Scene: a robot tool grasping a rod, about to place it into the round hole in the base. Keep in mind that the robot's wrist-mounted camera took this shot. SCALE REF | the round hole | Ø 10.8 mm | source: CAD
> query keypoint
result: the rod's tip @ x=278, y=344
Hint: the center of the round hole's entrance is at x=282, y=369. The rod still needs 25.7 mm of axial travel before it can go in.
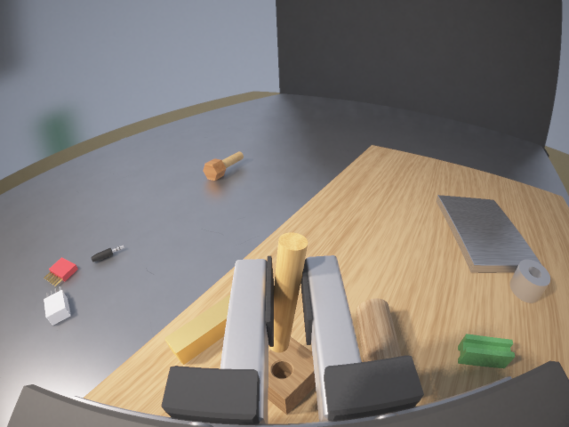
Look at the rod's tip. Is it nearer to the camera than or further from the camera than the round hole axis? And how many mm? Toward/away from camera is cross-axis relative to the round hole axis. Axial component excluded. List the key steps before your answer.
Tip at x=278, y=344, round hole at x=282, y=369
Gap along the axis ≈ 25.7 mm
Pushed straight in, it lands at x=281, y=368
Its miss has a component of 0.4 px further from the camera
Scale that way ≈ 1.61 px/mm
Offset = 0.4 / 1.61 = 0.2 mm
Final answer: further, 0.2 mm

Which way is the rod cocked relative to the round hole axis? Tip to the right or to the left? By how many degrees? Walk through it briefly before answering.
Tip at x=278, y=344
50 mm back along its center line: x=290, y=264
If it were straight, that would be at x=270, y=264
The difference has a component of 19.1 px to the right
At about 2.95 px/mm, that's 19.1 / 2.95 = 6.5 mm
Its tail end leans asin(6.5 / 50) = 7° that way, so its tip points to the left
Final answer: left, 7°
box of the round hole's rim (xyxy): [272, 360, 292, 378]
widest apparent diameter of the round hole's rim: 20 px
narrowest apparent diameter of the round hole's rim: 17 px
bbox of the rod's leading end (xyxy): [268, 335, 288, 352]
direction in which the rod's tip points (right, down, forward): [-0.09, 0.85, 0.52]
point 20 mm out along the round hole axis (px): x=280, y=350
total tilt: 7°
